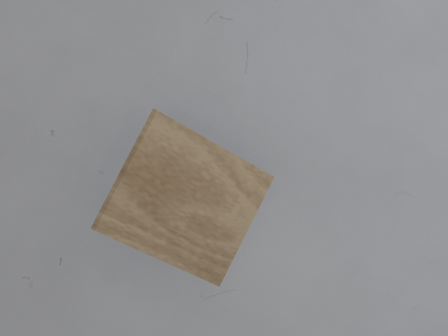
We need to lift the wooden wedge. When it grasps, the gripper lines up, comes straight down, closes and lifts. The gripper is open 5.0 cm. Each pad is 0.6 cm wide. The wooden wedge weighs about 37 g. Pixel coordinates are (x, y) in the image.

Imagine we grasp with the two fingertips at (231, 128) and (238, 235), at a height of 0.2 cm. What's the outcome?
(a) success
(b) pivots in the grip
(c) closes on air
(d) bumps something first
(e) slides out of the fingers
d
